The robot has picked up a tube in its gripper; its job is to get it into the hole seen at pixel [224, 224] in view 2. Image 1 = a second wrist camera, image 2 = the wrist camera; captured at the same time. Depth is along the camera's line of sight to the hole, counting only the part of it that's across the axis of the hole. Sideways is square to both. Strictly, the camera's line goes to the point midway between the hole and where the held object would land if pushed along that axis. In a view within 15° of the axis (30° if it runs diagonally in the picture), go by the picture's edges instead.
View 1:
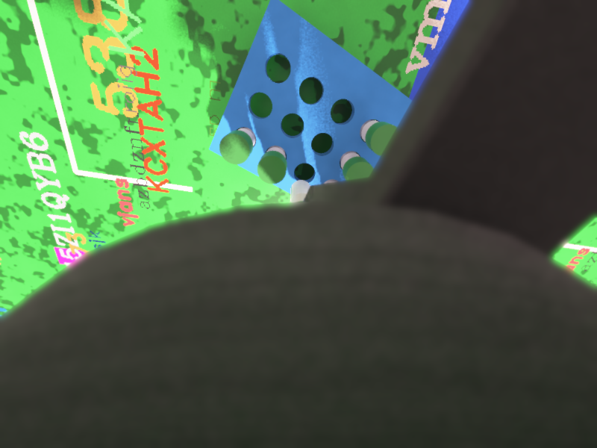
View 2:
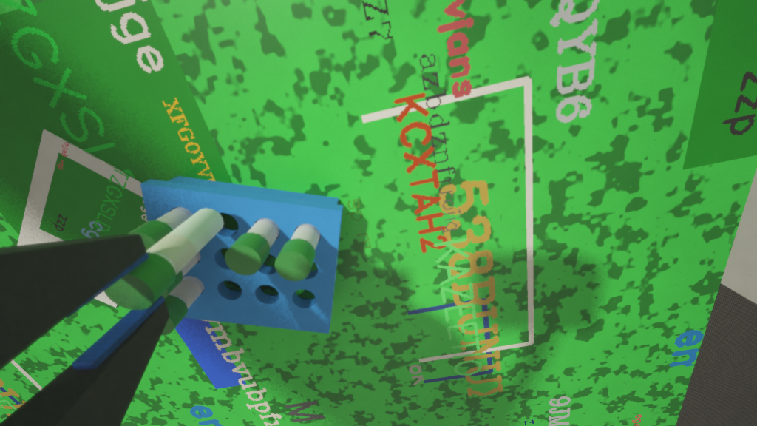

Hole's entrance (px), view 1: (304, 173)
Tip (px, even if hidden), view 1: (300, 189)
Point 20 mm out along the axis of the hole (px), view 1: (305, 186)
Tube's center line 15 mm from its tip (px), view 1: (301, 199)
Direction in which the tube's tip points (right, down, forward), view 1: [-0.02, -0.45, 0.89]
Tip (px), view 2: (210, 219)
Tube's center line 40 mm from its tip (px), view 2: (136, 284)
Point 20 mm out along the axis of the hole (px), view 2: (199, 248)
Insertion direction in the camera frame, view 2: [0.00, -0.41, 0.91]
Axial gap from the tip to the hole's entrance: 8.0 mm
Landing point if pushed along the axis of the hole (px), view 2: (220, 211)
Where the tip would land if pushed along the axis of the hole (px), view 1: (300, 184)

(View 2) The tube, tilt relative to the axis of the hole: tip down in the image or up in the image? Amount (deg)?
Up, 2 degrees

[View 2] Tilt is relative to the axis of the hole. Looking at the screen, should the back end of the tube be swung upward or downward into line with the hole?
upward

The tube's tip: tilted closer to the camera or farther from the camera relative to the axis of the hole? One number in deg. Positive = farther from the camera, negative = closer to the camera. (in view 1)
2

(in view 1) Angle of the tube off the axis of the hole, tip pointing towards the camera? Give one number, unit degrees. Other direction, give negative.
-2
